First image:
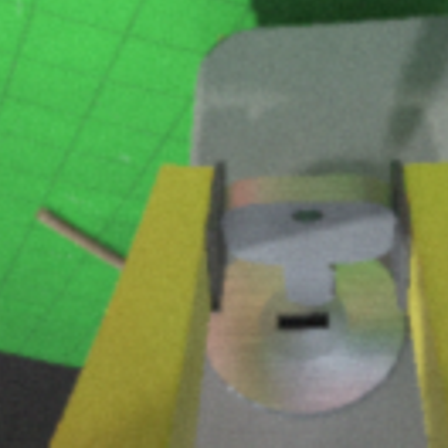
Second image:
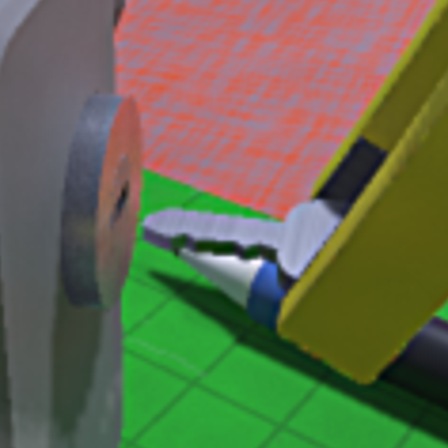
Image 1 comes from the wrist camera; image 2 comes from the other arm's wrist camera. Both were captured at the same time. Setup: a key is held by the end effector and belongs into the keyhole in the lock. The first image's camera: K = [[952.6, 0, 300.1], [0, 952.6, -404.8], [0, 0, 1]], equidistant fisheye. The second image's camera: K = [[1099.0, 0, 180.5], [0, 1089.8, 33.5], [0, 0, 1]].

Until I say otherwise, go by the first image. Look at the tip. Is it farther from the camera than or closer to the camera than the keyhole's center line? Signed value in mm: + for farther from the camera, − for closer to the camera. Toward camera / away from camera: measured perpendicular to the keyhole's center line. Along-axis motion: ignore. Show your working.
The first image: tip at [314, 297], keyhole at [303, 321]
The second image: tip at [144, 227], keyhole at [121, 201]
Let g be the gap along the axis, d the offset away from the first image's camera, and s the offset to the right in the first image
s ≈ 2.6 mm
In the first image it looks 3.4 mm out along the axis: 0.31 g + 0.95 d - 0.02 s = 3.4
In the second image it looks 3.7 mm out along the axis: 0.98 g + 0.14 d - 0.14 s = 3.7
Solving: g = 3.8 mm, d = 2.4 mm
So: 2.4
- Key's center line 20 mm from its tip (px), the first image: [310, 252]
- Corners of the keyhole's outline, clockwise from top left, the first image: [276, 314], [329, 312], [329, 329], [276, 330]
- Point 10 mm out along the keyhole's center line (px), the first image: [297, 302]
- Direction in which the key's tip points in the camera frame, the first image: [0.03, 0.88, 0.48]
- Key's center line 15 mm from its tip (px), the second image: [245, 240]
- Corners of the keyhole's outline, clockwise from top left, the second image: [127, 178], [127, 195], [115, 224], [115, 207]
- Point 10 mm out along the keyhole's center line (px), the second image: [188, 207]
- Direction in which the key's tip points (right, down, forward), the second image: [-0.98, -0.09, 0.20]
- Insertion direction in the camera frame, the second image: [-0.99, -0.07, 0.15]
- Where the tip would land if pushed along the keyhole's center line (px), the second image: [118, 225]
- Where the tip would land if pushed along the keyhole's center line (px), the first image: [316, 305]
